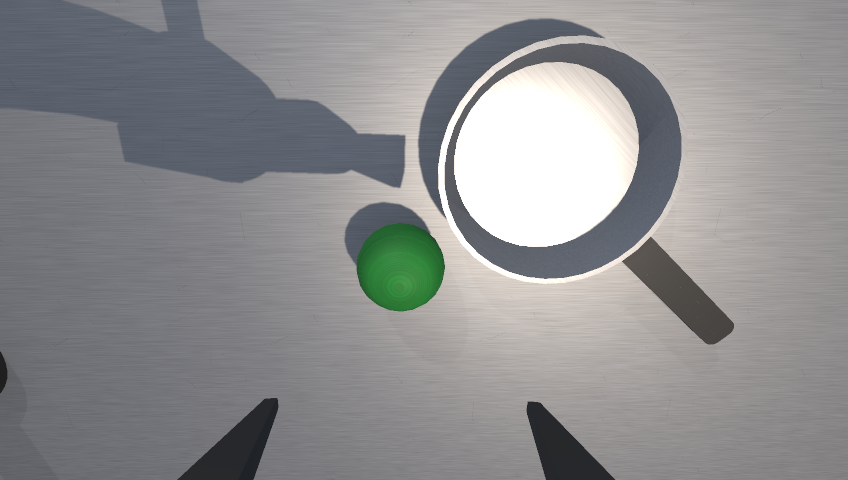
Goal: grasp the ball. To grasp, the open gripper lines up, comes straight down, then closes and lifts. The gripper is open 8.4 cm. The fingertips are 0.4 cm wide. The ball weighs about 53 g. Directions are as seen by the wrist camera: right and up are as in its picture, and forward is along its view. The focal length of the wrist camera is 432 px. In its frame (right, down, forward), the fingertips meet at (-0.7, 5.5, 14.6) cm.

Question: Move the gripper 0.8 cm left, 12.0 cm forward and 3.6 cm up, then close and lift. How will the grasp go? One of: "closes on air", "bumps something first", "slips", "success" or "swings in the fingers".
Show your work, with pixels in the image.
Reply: Open fingertips: (330, 270) and (467, 273)
Their height above the table: 3.4 cm
Way in: clear.
The fingers overlap it by 2.1 cm from their tips.
Width at the pads: 5.2 cm
Once gripped, the pads press on it about 10° from head-on.
Weight: about 53 g
Center of mass: (400, 266), 0.0 cm horizontally from the middle of where it's gripped
The pads can hold that.
Answer: success
